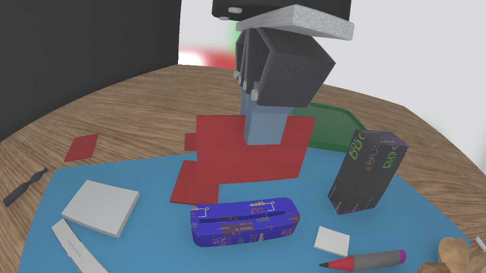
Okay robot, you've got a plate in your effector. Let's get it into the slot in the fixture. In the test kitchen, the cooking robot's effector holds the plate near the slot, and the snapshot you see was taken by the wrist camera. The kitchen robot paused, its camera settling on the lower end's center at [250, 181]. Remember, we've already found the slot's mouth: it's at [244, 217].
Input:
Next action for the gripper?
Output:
It's lined up and straight, so guide it straight in.
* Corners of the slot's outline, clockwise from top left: [199, 218], [284, 210], [286, 213], [199, 222]
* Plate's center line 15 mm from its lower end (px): [253, 162]
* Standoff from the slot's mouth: 0.038 m
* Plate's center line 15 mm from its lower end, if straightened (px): [253, 162]
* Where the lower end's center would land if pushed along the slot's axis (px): [244, 217]
